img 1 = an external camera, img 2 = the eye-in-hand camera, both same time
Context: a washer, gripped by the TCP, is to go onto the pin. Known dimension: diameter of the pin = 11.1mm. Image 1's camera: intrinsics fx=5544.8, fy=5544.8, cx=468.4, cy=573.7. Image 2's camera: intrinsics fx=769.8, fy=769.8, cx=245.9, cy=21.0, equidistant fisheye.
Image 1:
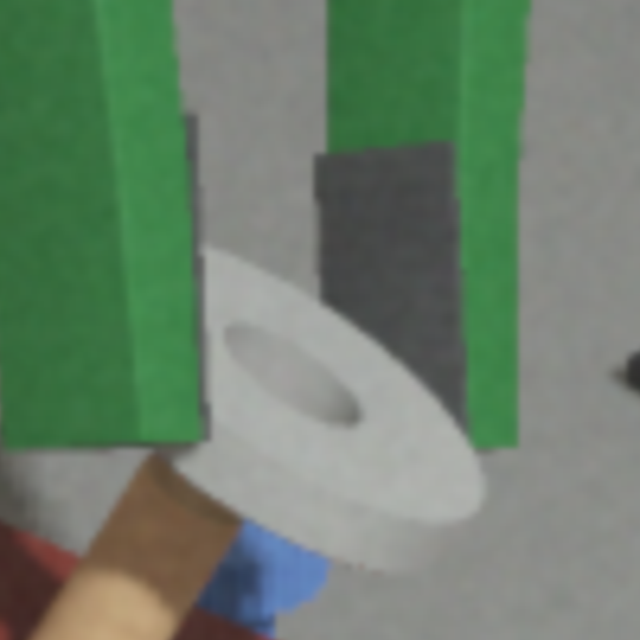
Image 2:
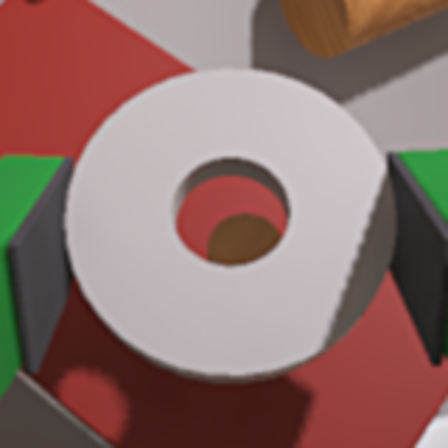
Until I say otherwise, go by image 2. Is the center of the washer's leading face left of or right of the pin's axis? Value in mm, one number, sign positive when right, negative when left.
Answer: -2.0

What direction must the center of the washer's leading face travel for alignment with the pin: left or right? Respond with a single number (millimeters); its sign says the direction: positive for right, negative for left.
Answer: 2.0
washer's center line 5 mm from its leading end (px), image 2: [231, 214]
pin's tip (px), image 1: [195, 489]
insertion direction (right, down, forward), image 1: [-0.52, 0.79, 0.33]

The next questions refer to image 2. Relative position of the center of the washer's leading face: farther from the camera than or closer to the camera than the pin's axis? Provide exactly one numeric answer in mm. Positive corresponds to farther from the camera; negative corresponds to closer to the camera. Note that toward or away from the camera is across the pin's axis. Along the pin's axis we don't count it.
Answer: 0.8
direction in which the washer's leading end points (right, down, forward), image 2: [-0.01, 0.58, 0.82]
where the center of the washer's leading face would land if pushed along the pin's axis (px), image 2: [231, 244]
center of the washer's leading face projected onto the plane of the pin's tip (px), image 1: [213, 494]
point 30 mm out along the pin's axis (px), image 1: [361, 228]
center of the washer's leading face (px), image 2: [231, 227]
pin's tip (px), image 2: [245, 249]

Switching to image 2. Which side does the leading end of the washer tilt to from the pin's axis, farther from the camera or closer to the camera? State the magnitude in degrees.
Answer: 2° closer
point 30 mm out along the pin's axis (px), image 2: [248, 170]
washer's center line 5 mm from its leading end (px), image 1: [284, 386]
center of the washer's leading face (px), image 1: [256, 428]

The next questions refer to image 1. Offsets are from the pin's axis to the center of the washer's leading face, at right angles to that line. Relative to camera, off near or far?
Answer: Far

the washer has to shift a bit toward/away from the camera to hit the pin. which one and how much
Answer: toward, 1.3 mm
